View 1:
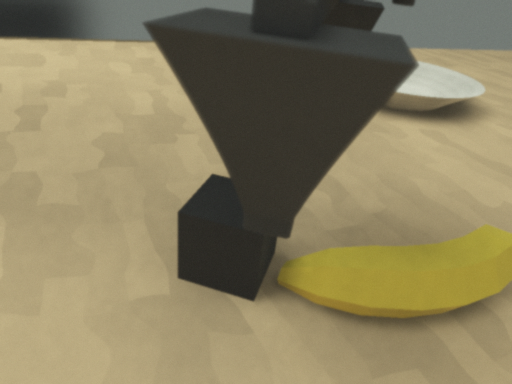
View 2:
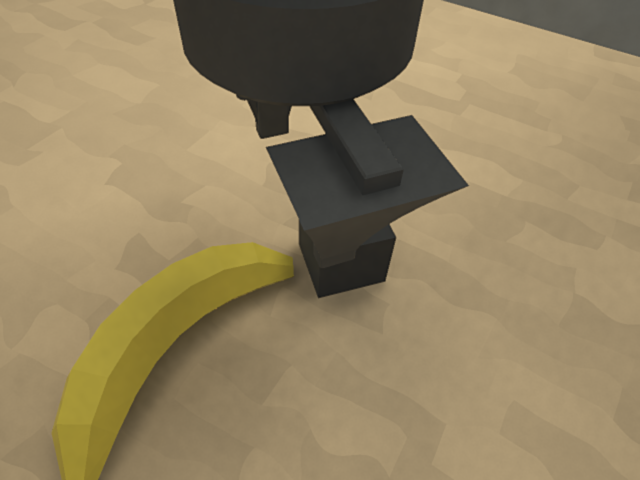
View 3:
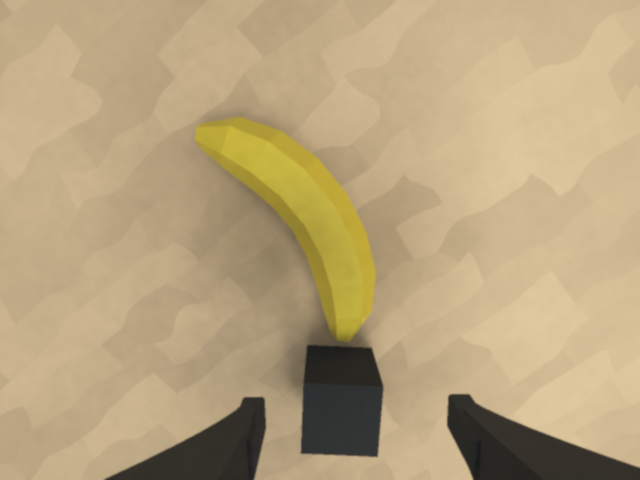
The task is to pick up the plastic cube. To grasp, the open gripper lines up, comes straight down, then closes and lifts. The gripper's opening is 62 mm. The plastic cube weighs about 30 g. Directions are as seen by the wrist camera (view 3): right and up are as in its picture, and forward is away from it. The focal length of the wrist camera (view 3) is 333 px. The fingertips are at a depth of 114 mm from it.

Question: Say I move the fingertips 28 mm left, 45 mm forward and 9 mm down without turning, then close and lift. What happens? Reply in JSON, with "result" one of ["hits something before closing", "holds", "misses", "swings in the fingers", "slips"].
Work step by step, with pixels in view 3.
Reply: Open fingertips: (223, 382) and (353, 380)
Their height above the table: 9 mm
Way in: a finger hits the plastic cube at (361, 399).
Answer: {"result": "hits something before closing"}

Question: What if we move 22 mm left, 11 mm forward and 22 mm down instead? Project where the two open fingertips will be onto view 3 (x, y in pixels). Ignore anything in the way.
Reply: (212, 455) and (377, 453)

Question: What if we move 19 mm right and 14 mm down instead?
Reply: (319, 452) and (501, 450)
